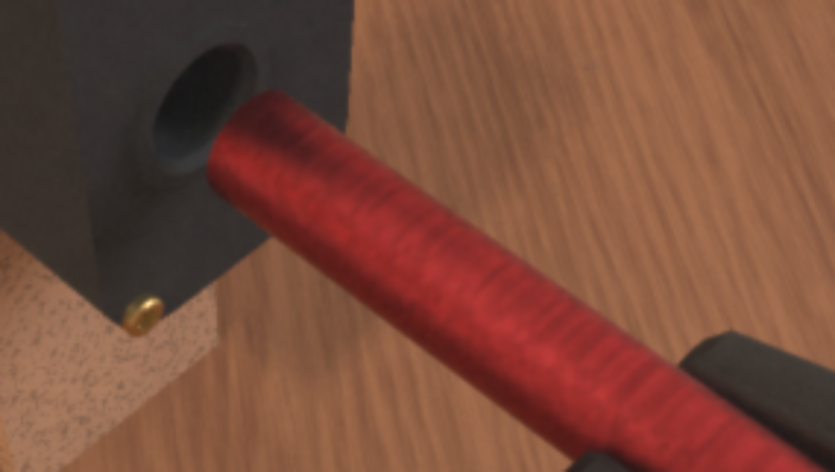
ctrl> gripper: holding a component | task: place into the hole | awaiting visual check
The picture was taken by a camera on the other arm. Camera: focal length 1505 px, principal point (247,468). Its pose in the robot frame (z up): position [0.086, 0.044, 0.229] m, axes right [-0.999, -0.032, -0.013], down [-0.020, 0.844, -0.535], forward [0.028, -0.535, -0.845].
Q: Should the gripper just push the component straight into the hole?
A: Yes. It's lined up and straight, so push it straight in.

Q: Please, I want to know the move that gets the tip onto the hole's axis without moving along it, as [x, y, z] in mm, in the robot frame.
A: [-0.1, -0.1, 0.0]

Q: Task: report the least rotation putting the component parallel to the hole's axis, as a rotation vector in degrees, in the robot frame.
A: [0, 0, 0]

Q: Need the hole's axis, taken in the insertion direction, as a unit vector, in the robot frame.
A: [0.73, -0.69, 0.00]
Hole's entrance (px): (205,110)
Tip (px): (250,143)
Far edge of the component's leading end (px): (273,161)
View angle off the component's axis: 60 degrees
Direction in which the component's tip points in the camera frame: [-0.71, -0.59, 0.39]
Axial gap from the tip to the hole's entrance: 7.6 mm
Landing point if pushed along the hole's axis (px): (204,110)
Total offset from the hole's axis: 0.2 mm
